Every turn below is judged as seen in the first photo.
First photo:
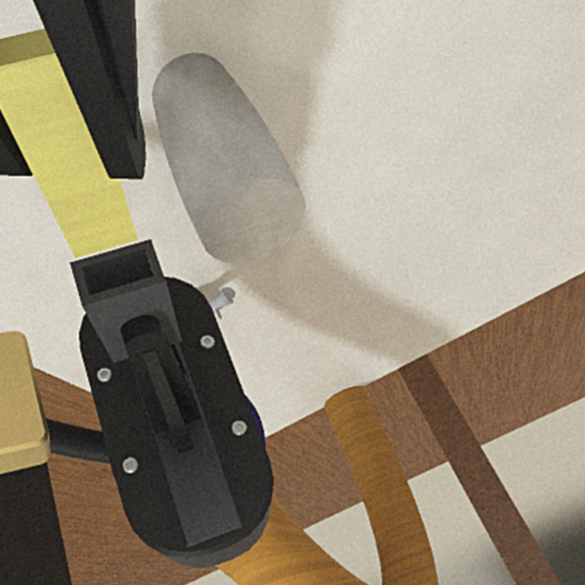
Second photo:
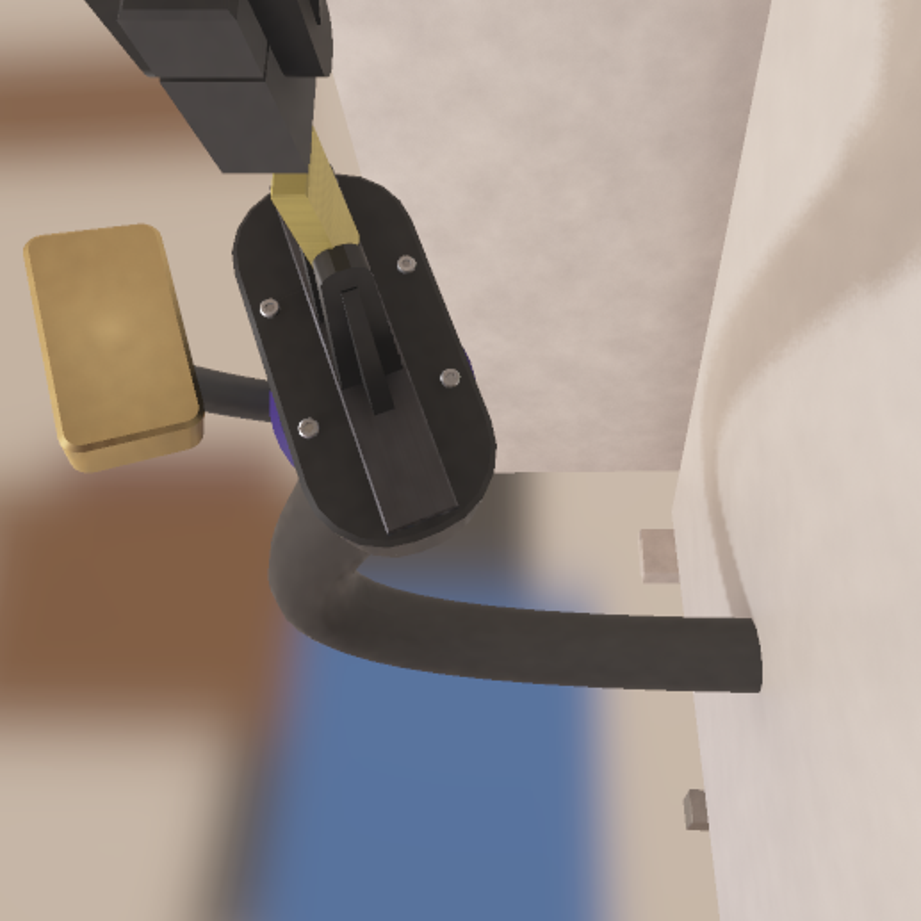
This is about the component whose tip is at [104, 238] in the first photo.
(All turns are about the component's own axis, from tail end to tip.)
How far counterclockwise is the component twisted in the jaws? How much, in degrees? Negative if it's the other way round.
+21
